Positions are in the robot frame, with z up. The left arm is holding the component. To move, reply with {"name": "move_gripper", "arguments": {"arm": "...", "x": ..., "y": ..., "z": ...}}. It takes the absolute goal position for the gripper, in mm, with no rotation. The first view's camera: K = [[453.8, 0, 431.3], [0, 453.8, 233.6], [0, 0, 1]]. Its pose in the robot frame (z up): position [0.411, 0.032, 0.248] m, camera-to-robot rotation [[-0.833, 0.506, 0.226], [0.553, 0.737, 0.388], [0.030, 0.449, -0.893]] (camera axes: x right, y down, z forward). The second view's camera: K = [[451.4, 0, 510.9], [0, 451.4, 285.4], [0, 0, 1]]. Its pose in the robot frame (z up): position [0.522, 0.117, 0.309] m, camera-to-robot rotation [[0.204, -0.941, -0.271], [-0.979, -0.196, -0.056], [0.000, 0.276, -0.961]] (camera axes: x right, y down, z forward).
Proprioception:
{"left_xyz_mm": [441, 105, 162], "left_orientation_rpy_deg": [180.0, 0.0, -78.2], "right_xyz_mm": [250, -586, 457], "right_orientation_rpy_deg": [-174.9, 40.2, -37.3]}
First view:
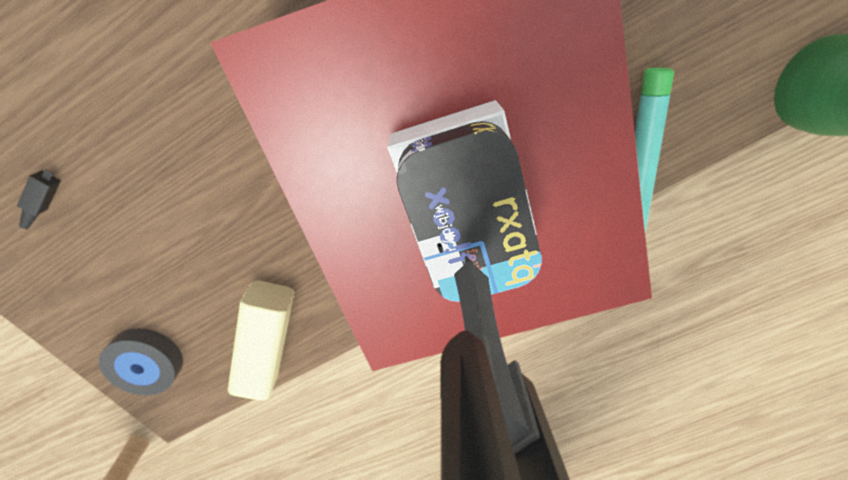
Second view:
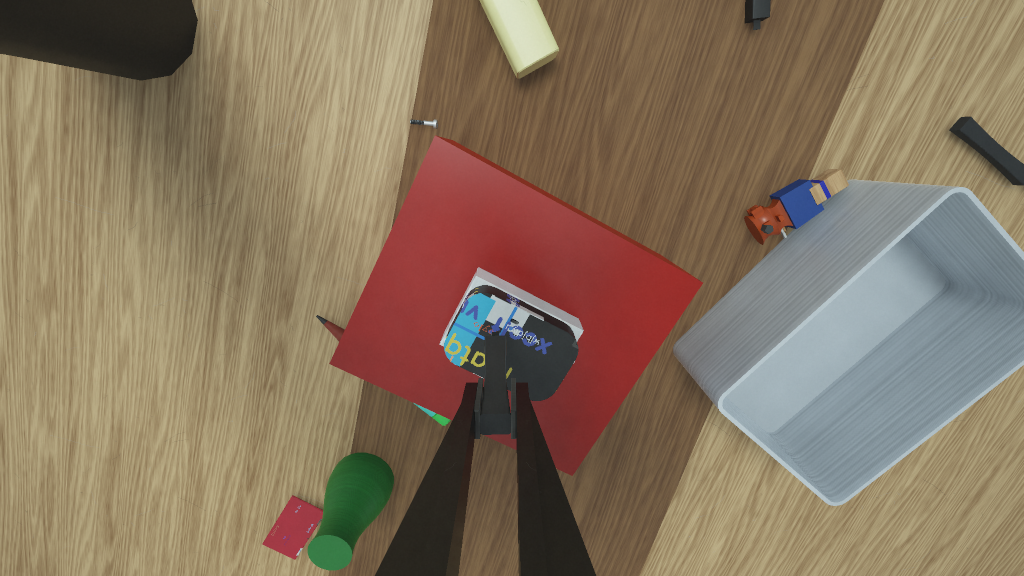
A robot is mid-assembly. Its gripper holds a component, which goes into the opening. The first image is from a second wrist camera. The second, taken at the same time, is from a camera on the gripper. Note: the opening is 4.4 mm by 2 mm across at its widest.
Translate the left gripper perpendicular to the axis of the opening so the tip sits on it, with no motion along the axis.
{"name": "move_gripper", "arguments": {"arm": "left", "x": 447, "y": 97, "z": 162}}
